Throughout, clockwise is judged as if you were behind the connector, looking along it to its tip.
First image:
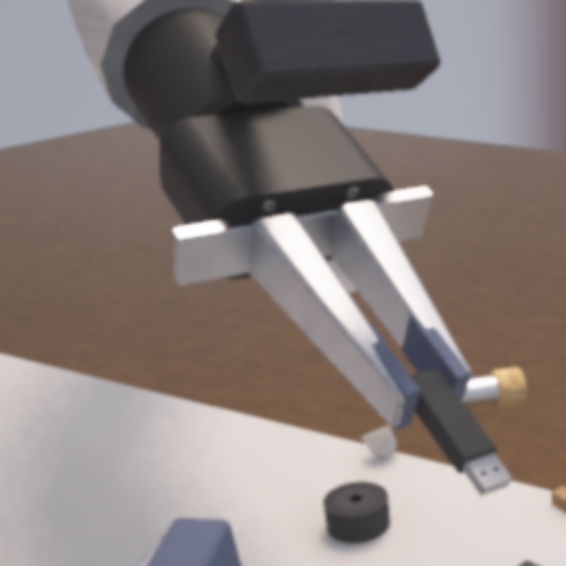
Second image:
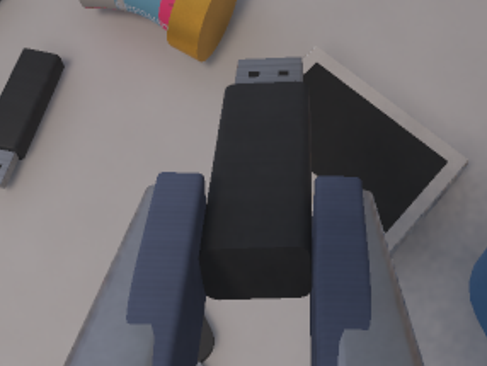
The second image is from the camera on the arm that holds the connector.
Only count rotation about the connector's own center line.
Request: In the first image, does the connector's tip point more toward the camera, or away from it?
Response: toward
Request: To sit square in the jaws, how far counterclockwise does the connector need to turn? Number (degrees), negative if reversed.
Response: -4.5
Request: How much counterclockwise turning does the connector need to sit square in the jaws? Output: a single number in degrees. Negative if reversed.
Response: -4.5
